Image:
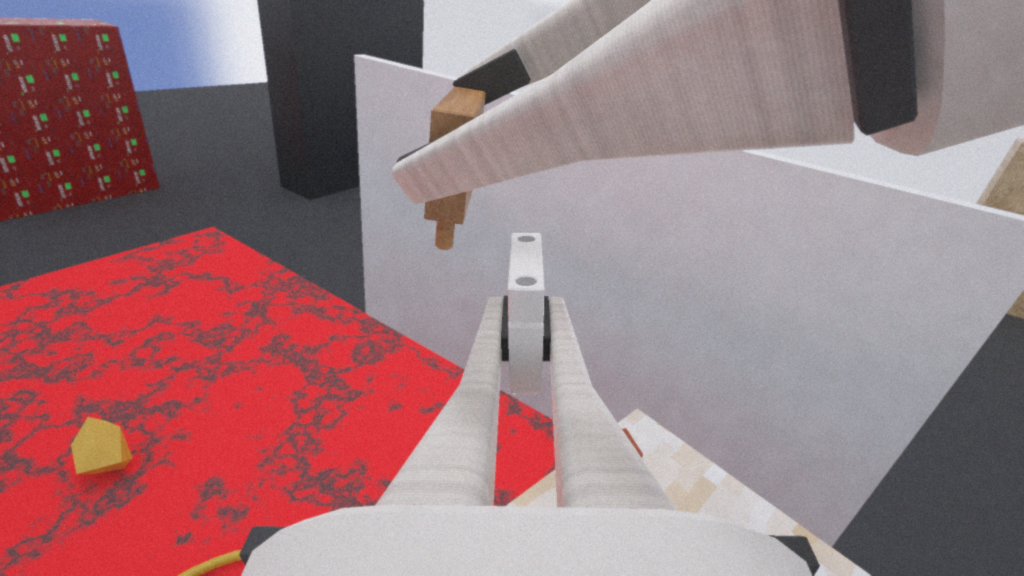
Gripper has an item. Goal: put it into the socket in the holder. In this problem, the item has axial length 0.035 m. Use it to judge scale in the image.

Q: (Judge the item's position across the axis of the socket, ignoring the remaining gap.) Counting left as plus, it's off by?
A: 21.4 mm
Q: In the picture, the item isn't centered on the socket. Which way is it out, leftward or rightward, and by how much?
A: Leftward, 21.4 mm
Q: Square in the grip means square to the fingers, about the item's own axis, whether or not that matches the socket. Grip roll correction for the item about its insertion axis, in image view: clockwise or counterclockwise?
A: clockwise
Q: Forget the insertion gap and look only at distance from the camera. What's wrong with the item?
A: Too far from the camera.
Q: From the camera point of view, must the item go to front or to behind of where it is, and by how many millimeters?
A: To front, 2.5 mm
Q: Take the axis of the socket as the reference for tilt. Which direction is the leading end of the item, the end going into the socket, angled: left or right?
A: left
